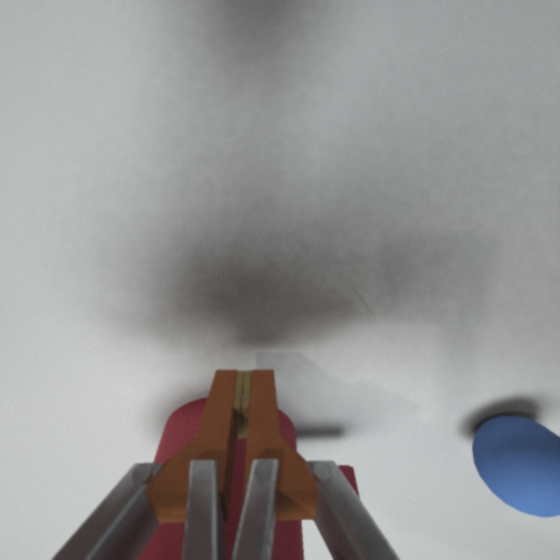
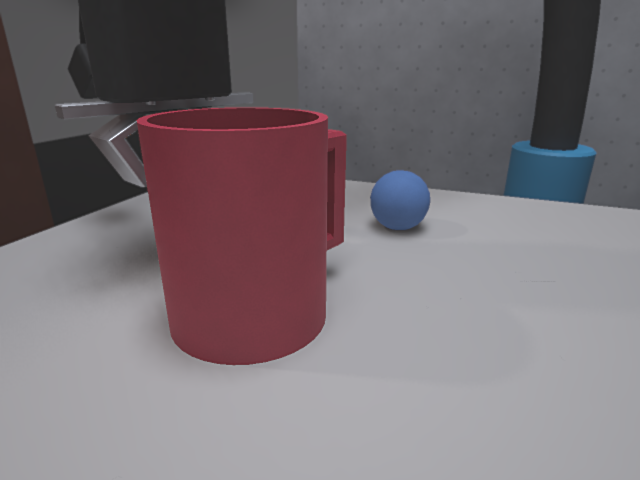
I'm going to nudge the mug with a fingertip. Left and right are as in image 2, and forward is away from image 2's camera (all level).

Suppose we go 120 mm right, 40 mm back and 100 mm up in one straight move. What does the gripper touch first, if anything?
The mug
